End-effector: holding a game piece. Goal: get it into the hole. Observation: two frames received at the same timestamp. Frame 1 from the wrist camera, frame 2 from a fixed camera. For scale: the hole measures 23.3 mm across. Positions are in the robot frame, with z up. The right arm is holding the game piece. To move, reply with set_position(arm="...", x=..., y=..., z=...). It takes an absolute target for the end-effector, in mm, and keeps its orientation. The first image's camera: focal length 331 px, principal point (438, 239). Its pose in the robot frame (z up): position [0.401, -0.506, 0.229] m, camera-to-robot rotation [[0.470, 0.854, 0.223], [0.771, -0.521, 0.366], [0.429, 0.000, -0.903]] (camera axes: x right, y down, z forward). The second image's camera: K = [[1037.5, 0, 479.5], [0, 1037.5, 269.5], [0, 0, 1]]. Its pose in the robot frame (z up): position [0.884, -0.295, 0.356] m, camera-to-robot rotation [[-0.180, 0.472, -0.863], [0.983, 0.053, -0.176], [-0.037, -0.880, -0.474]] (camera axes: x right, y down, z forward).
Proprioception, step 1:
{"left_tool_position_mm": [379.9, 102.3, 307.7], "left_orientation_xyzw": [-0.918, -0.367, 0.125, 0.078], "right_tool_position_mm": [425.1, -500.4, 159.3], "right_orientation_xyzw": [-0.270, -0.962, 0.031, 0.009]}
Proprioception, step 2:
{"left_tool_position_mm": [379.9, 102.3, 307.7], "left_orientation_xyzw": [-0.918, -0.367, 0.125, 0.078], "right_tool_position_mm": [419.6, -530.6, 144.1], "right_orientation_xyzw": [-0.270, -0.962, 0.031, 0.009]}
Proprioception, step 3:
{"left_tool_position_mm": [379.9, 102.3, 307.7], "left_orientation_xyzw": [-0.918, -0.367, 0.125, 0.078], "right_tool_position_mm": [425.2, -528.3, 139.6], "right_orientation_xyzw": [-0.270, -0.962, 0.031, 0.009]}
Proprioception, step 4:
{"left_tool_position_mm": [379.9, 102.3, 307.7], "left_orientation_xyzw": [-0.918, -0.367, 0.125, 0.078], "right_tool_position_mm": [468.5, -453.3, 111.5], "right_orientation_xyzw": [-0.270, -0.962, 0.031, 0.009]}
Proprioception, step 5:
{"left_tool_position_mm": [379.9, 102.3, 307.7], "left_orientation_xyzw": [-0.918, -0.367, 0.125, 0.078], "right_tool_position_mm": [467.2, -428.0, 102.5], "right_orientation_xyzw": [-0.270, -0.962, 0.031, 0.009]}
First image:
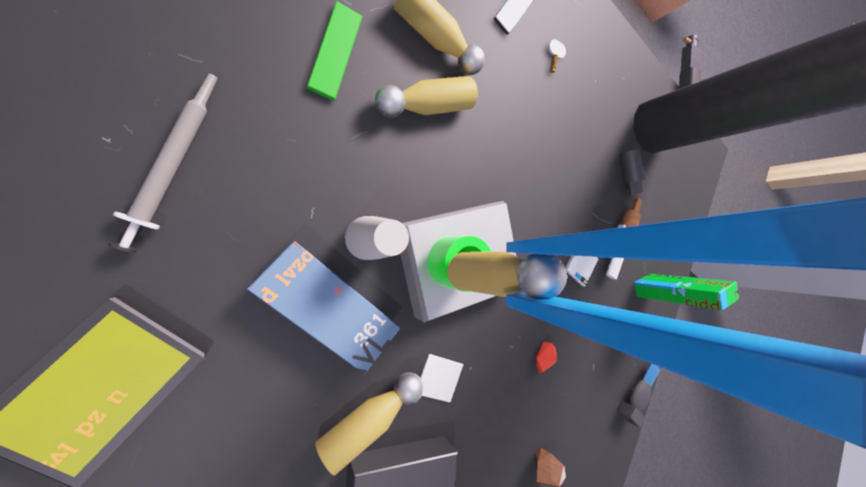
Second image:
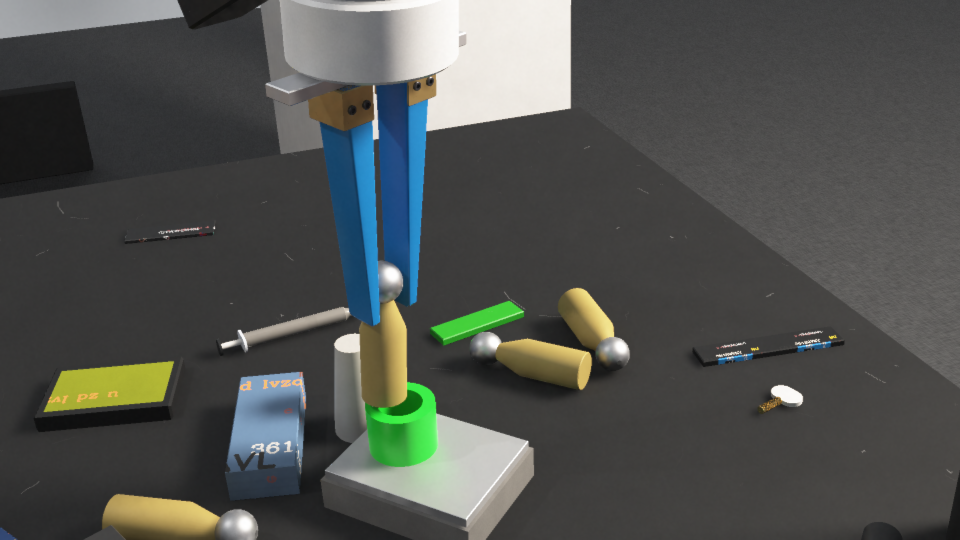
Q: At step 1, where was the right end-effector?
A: [425.1, -500.4, 159.3]

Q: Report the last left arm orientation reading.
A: [-0.918, -0.367, 0.125, 0.078]

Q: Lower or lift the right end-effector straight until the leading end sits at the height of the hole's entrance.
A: set_position(arm="right", x=467.2, y=-428.0, z=99.0)
